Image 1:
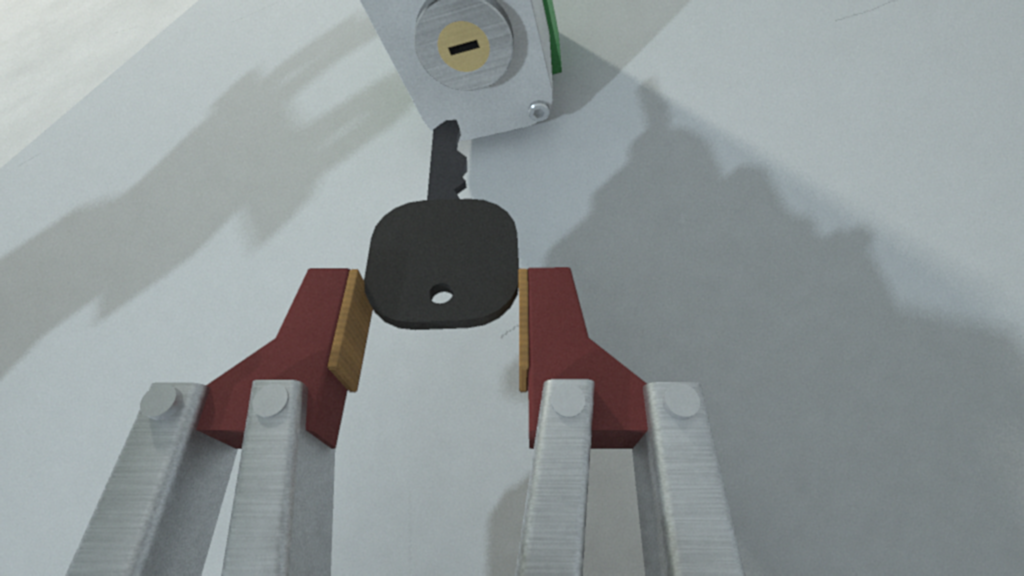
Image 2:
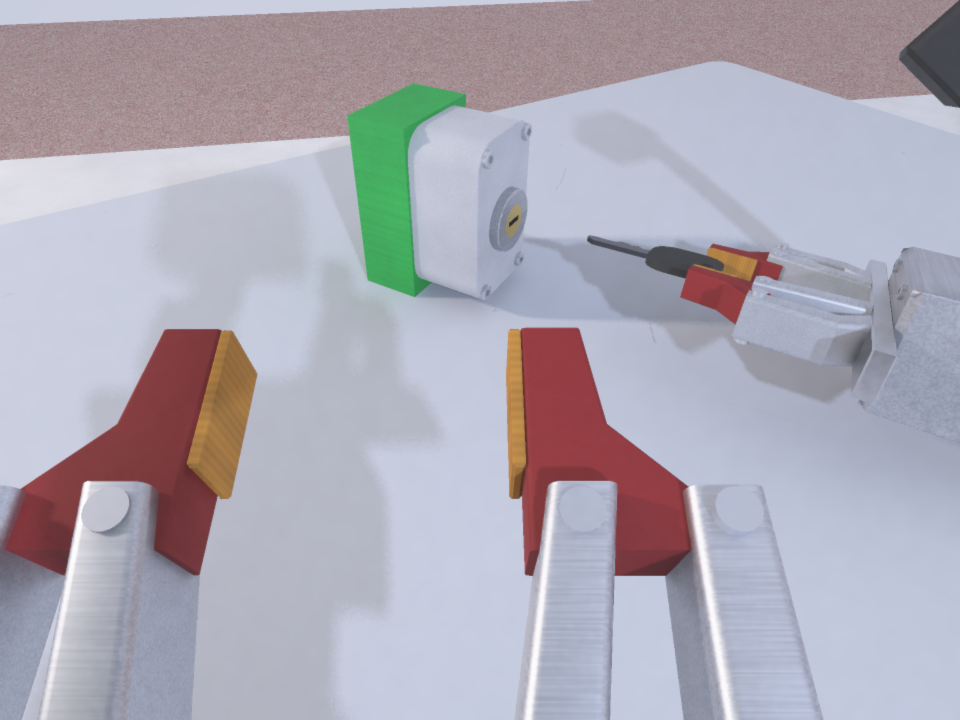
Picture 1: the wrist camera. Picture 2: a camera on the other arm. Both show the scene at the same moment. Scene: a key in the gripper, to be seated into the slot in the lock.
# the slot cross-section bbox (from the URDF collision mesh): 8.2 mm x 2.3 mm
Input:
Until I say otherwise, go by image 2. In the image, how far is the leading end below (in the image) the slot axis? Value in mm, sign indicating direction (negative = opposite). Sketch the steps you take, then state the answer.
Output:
Leading end at [588, 238], slot at [513, 221]
Gap along the axis ≈ 32.7 mm
Pushed straight in, it lands at [513, 217]
Its miss has a component of 3.9 px toward the top of the picture
Scale that way ≈ 2.5 px/mm
Offset = 3.9 / 2.5 = 1.6 mm
Final answer: -1.6
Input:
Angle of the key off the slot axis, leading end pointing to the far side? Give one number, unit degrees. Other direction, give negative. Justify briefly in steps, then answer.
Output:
Leading end at [588, 238]
30 mm back along its center line: [664, 258]
If it were straight, that would be at [663, 259]
The difference has a component of 0.5 px to the far side
At about 0.47 px/mm, that's 0.5 / 0.47 = 1.1 mm
Its tail end leans asin(1.1 / 30) = 2° that way, so its leading end points to the near side
Final answer: -2
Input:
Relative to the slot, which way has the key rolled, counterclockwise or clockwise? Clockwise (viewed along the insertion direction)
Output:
clockwise
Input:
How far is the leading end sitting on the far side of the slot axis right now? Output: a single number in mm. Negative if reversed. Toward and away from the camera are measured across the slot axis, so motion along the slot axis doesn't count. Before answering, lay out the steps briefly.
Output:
Image 2: leading end at [588, 238], slot at [513, 221]
Image 1: leading end at [451, 123], slot at [463, 47]
Let g be the gap along the axis, d the offset away from image 2's camera, and s the offset downward in image 2
s ≈ -1.5 mm
In image 2 it looks 29.8 mm out along the axis: 0.92 g + 0.39 d = 29.8
In image 1 it looks -0.8 mm across the axis (right is positive): 1.0 d - 0.07 s = -0.8
Solving: g = 32.8 mm, d = -0.9 mm
Final answer: -0.9
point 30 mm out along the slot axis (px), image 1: [455, 121]
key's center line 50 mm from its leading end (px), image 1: [440, 319]
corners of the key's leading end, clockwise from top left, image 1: [446, 119], [456, 119], [457, 126], [447, 127]
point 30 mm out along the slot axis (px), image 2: [581, 240]
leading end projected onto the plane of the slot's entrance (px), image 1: [461, 41]
